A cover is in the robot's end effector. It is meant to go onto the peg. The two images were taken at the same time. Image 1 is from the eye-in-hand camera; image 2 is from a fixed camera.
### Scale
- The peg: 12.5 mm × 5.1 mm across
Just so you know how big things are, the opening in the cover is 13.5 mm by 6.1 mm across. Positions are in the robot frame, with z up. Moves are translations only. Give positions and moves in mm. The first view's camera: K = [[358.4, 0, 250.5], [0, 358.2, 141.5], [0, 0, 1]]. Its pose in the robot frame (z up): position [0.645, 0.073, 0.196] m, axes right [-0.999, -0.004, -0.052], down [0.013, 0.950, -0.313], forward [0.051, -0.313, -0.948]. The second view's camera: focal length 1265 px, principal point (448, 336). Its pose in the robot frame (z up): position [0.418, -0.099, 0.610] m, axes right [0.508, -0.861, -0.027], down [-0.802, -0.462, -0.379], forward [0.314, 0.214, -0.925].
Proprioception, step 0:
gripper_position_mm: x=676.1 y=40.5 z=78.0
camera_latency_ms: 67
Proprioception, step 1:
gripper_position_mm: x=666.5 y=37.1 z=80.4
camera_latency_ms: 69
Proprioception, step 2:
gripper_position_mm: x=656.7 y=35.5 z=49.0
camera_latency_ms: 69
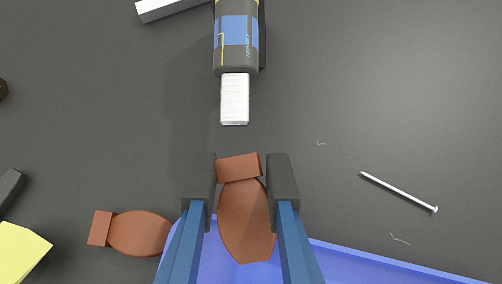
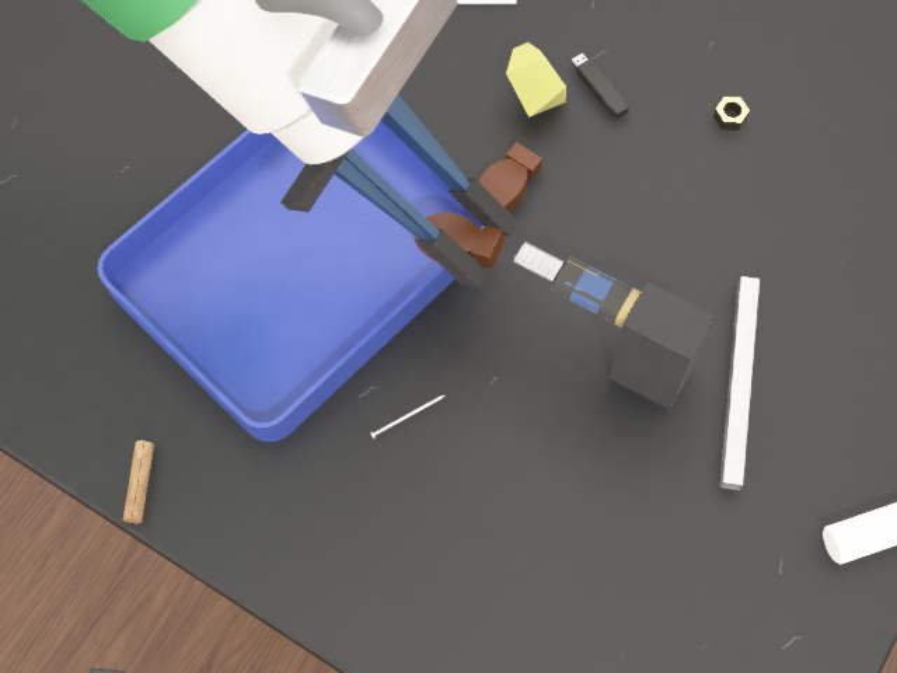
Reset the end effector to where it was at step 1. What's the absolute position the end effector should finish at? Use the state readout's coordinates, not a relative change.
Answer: x=666.5 y=37.1 z=80.4
